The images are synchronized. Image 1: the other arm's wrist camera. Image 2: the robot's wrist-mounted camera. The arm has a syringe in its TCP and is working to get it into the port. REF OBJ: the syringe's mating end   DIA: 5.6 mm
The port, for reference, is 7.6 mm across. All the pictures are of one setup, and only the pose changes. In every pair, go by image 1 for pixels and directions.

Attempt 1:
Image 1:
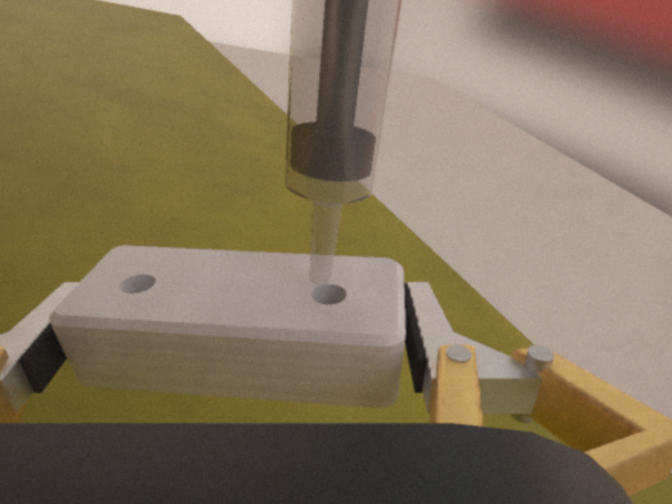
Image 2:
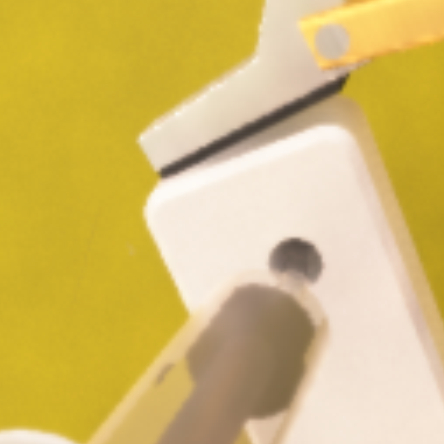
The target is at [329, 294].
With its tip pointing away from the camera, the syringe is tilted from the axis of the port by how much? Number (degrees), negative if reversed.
-2
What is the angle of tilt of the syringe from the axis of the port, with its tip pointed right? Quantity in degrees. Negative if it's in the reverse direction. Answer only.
-6
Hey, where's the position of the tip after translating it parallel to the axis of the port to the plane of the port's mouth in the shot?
[320, 291]

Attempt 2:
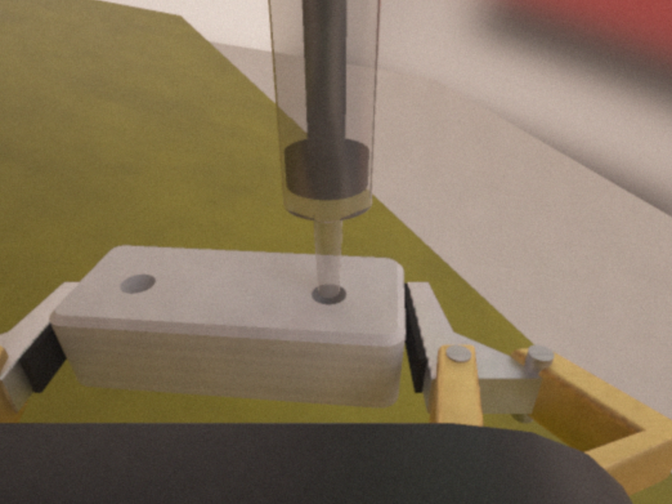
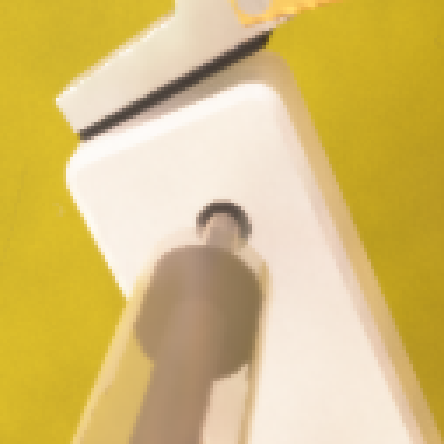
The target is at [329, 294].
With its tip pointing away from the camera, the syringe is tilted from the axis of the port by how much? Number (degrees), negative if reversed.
0
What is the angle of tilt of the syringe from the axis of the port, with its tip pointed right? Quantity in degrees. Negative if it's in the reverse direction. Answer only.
0
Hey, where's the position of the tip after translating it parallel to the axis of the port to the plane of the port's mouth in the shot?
[329, 294]

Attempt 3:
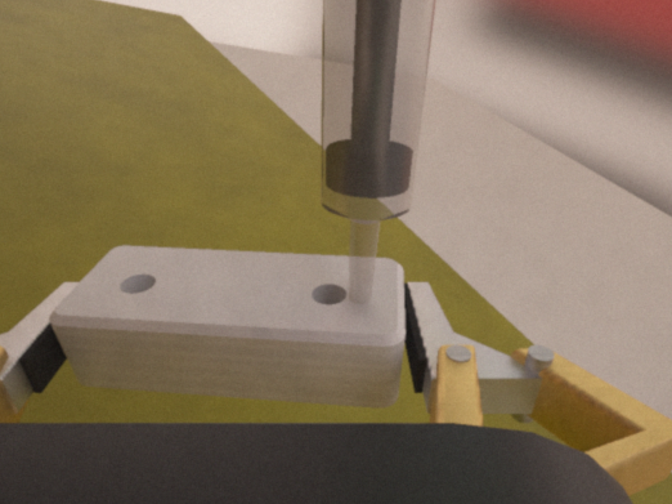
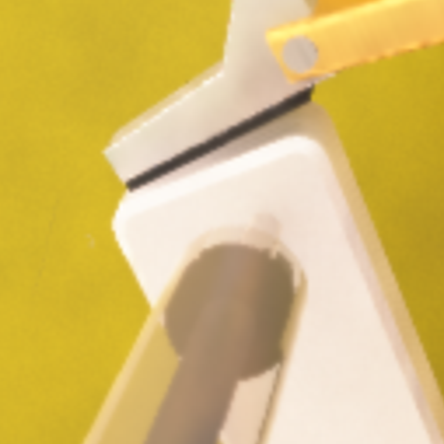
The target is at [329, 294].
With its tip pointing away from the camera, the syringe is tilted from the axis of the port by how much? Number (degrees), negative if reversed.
-4
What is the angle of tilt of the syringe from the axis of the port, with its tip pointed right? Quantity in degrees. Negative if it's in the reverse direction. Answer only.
-2
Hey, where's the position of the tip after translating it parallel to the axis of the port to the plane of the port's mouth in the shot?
[359, 303]

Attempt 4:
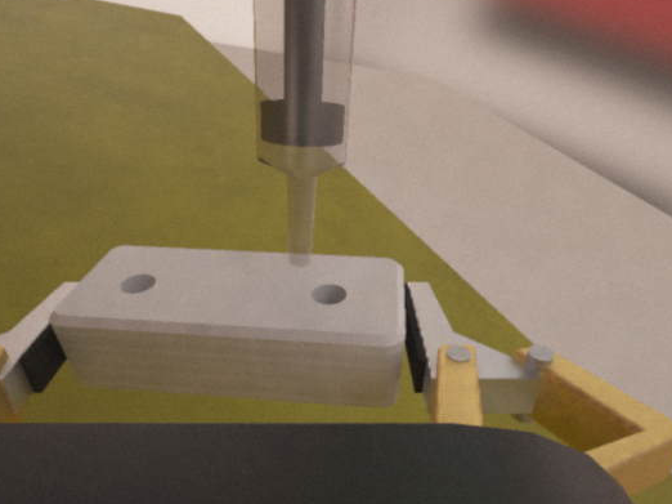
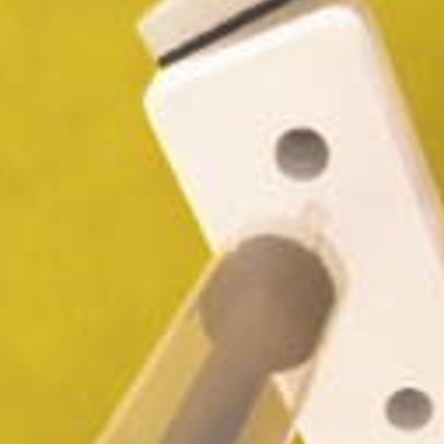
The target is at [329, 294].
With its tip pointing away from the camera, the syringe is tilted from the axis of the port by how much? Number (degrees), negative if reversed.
-8
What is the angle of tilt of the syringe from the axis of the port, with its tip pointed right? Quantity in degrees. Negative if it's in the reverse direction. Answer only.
-4
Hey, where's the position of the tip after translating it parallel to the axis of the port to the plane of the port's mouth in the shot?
[301, 291]

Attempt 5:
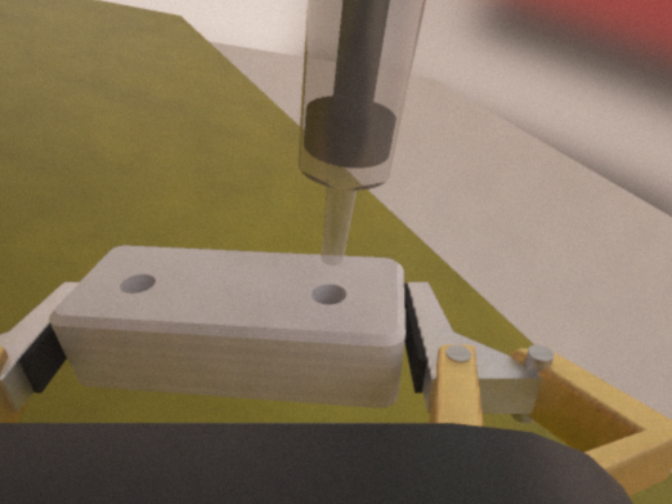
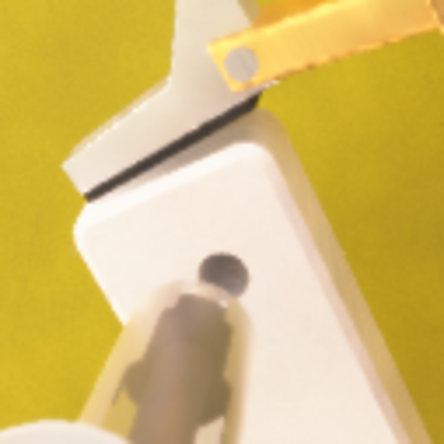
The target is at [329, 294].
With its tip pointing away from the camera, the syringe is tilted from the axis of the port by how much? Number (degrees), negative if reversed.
6
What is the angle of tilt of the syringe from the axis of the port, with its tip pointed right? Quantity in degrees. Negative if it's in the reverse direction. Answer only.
-6
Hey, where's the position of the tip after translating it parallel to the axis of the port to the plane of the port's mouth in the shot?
[332, 289]

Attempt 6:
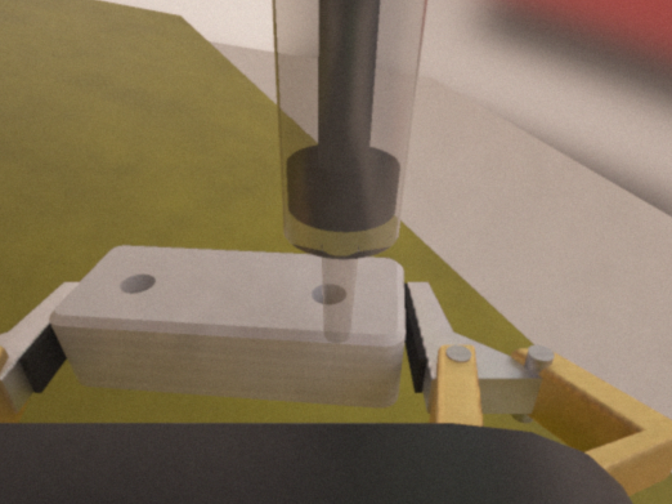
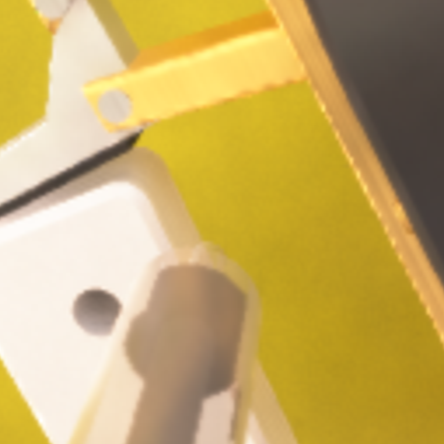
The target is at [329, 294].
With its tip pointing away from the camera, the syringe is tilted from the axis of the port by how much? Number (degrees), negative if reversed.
2
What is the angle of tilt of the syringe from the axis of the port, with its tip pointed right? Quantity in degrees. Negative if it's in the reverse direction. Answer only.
-2
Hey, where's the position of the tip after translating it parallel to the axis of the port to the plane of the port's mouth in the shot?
[337, 360]
